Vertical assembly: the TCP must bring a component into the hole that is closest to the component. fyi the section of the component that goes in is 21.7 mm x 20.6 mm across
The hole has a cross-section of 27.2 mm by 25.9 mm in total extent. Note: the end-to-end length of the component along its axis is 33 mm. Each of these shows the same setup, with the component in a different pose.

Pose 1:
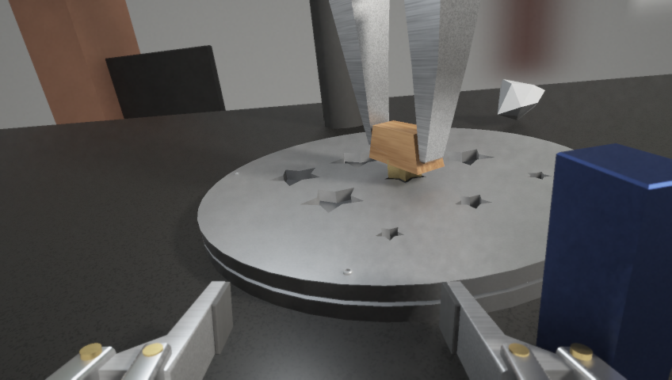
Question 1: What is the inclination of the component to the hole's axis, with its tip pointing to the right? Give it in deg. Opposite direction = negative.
0
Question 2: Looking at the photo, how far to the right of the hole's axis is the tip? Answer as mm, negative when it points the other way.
0.0
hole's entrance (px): (404, 175)
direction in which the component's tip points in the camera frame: [0.11, 0.92, 0.36]

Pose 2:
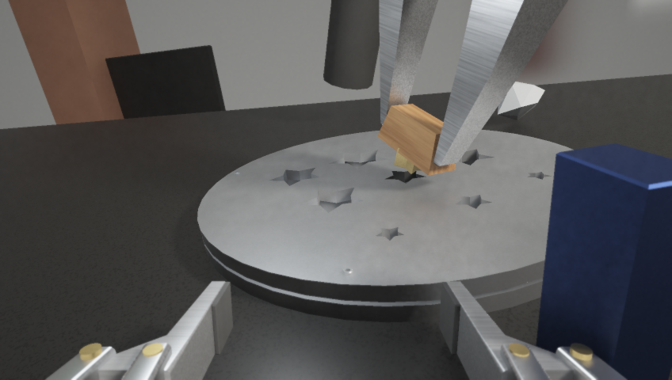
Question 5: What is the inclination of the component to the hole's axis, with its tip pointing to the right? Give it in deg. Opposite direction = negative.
-15
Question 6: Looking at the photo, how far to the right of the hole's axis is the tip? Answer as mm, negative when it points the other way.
3.9
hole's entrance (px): (404, 175)
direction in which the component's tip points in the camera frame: [-0.12, 0.83, 0.54]

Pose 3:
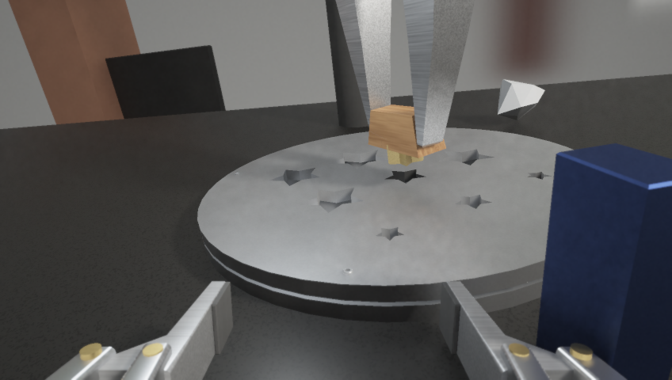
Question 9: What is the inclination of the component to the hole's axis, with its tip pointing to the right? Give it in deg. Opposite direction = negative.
3
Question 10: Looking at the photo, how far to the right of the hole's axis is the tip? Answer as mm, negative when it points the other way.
1.1
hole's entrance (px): (404, 175)
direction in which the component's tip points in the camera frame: [0.16, 0.92, 0.36]

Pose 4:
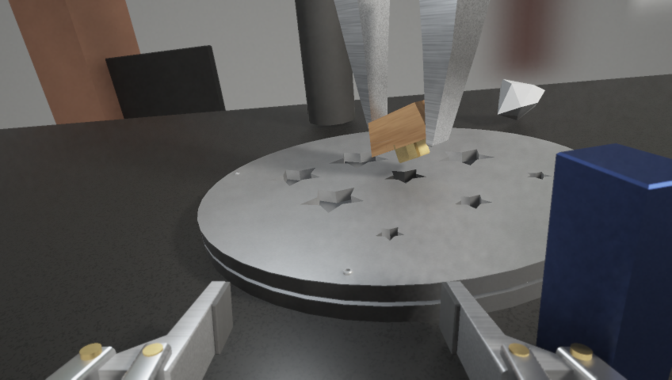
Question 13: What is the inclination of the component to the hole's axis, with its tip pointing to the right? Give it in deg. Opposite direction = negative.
15
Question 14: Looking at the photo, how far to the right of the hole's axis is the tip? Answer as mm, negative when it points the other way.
6.0
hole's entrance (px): (404, 175)
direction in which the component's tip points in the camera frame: [0.32, 0.95, 0.05]

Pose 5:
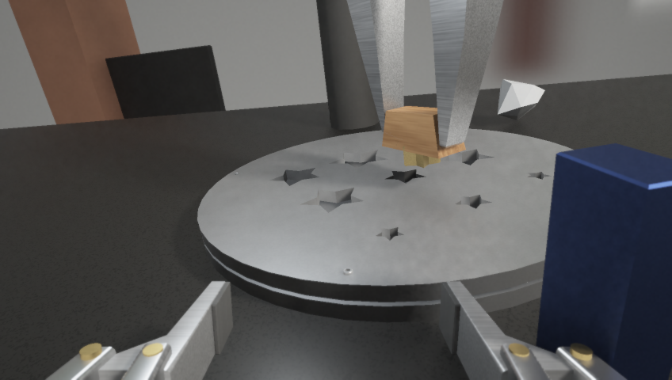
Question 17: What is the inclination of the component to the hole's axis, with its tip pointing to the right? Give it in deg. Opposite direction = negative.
2
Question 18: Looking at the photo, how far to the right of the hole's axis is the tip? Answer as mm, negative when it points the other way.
10.9
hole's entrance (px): (404, 175)
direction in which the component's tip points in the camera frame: [0.13, 0.93, 0.34]

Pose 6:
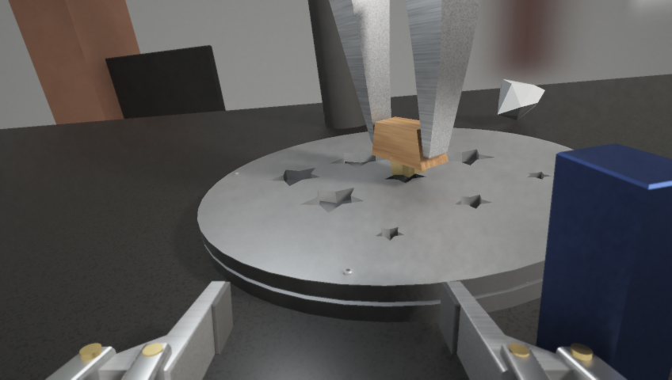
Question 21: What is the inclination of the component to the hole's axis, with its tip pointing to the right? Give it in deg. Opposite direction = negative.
1
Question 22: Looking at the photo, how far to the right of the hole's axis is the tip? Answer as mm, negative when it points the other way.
2.4
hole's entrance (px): (404, 175)
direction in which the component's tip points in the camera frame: [0.13, 0.92, 0.36]

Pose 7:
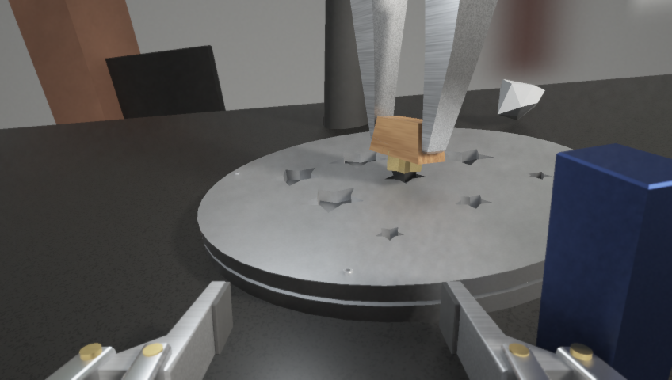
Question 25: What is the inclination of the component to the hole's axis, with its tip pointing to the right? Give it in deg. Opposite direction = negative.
-7
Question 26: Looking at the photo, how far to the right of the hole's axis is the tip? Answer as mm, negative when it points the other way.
-0.6
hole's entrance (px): (404, 175)
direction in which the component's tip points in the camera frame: [-0.02, 0.96, 0.28]
